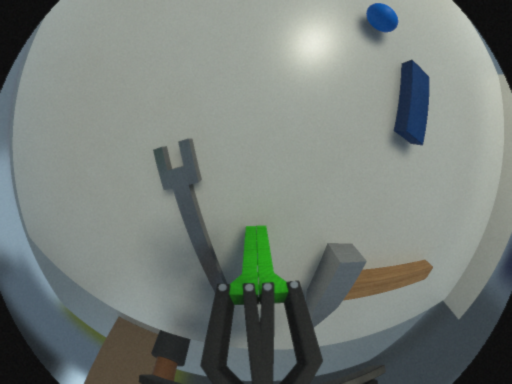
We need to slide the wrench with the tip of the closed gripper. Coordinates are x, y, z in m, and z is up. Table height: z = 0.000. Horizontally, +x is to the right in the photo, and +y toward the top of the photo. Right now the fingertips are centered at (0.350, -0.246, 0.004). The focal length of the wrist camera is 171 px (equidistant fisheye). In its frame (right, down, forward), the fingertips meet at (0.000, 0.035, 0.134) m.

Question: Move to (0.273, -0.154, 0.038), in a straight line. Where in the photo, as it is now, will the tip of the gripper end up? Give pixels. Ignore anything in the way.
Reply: (126, 117)

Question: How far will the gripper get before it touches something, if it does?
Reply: All the way

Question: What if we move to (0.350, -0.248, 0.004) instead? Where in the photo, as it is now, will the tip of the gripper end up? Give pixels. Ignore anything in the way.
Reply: (256, 236)

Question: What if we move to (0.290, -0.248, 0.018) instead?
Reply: (179, 244)
